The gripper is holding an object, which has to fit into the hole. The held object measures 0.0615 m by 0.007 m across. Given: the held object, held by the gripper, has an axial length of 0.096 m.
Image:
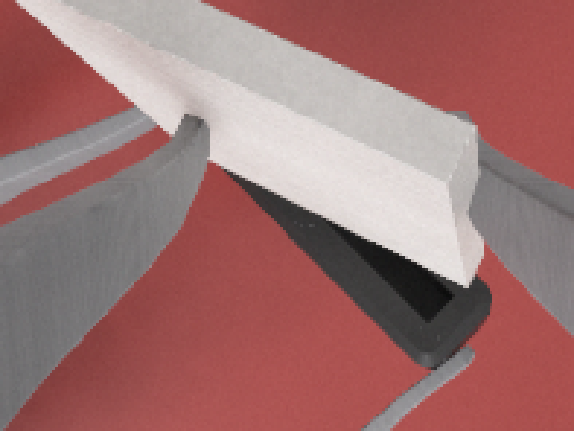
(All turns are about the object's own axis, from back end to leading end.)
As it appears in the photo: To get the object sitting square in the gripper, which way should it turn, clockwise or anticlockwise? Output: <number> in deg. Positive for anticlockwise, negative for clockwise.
28
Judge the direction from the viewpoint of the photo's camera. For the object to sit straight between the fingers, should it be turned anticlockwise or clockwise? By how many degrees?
28° anticlockwise
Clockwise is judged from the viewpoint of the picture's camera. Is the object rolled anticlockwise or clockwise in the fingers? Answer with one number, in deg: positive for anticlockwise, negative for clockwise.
-28
